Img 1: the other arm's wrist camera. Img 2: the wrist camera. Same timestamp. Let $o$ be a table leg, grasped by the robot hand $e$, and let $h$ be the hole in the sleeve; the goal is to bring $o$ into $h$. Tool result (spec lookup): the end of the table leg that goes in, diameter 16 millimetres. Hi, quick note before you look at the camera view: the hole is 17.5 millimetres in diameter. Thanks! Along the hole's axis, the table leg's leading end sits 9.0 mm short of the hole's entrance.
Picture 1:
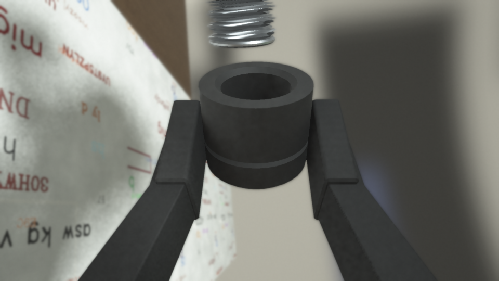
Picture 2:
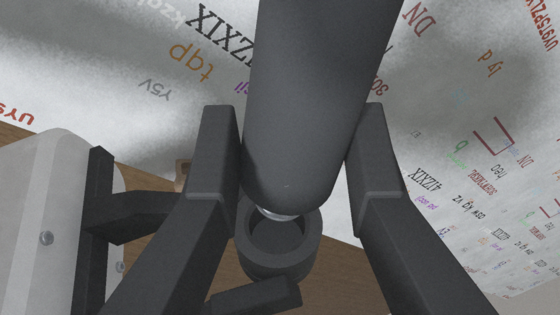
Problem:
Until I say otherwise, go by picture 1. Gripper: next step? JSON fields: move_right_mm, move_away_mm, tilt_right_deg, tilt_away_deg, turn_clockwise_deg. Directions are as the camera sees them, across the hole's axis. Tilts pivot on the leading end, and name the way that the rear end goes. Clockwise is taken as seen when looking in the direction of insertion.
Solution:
{"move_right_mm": 3.1, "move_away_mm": -1.7, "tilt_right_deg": 1, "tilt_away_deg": -7, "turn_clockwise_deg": 0}
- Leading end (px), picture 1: (242, 42)
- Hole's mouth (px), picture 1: (255, 81)
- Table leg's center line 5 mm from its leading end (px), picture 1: (241, 19)
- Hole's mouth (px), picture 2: (277, 222)
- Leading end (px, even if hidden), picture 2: (280, 198)
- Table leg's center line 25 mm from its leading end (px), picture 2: (293, 144)
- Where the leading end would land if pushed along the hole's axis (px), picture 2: (280, 212)
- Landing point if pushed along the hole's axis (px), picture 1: (243, 78)
